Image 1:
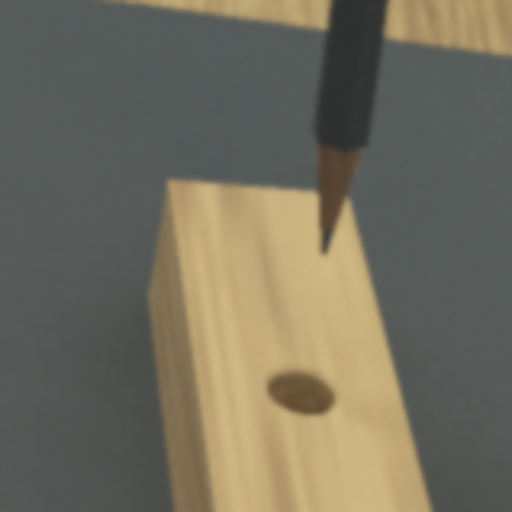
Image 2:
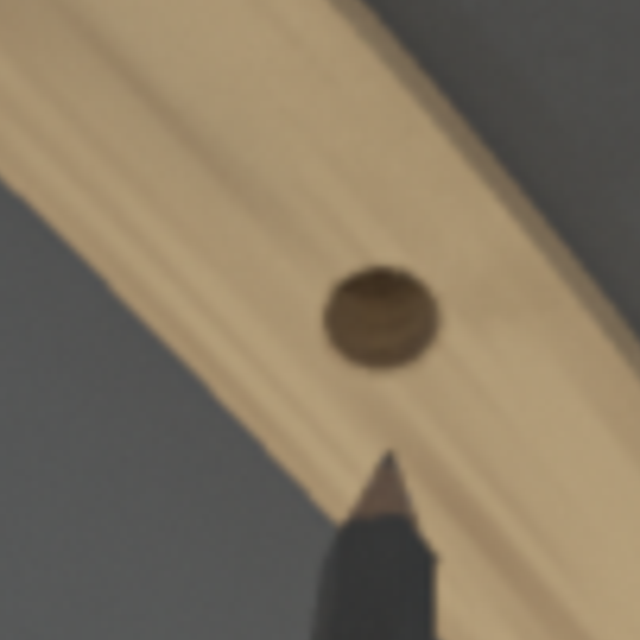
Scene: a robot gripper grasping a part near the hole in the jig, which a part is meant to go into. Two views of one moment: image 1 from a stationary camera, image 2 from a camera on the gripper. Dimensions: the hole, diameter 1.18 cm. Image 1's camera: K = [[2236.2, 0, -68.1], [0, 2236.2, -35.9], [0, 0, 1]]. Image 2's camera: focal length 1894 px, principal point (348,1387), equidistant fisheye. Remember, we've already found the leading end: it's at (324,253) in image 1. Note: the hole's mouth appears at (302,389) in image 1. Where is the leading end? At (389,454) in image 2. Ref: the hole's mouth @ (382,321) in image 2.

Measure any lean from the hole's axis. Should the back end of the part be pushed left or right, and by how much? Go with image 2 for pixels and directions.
Right, 4°

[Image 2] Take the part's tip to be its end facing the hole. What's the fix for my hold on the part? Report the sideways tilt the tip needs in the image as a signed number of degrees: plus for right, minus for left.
-4°

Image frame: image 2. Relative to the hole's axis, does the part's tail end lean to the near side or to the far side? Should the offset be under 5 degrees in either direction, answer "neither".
neither

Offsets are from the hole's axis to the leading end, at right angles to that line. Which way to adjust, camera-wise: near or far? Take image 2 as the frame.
Near.

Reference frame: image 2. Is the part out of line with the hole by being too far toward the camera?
No
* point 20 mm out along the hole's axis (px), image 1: (322,296)
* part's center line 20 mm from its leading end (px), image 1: (338,149)
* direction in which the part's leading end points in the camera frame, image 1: [-0.04, 0.90, 0.44]
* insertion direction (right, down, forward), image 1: [-0.09, 0.87, 0.48]
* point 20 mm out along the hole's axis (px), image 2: (389,391)
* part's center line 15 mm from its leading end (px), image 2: (383,523)
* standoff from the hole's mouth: 29.8 mm
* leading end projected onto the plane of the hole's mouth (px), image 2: (378,342)
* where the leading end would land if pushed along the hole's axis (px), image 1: (293,395)
